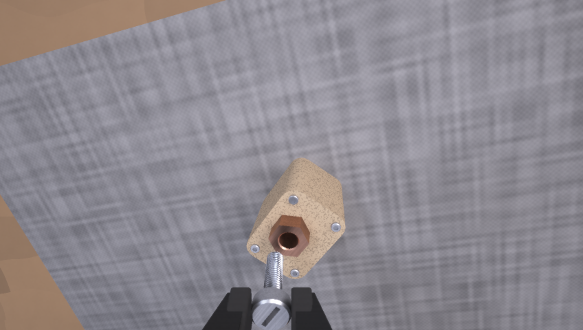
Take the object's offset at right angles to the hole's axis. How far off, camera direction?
7.1 mm too far from the camera.
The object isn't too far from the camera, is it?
Yes, it is.
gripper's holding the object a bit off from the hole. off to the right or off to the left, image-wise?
to the left
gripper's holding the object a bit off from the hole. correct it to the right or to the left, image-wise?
to the right
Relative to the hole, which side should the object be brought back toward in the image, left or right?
Right
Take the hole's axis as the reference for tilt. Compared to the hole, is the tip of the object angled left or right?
Left.
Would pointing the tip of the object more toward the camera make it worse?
No
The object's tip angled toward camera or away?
away
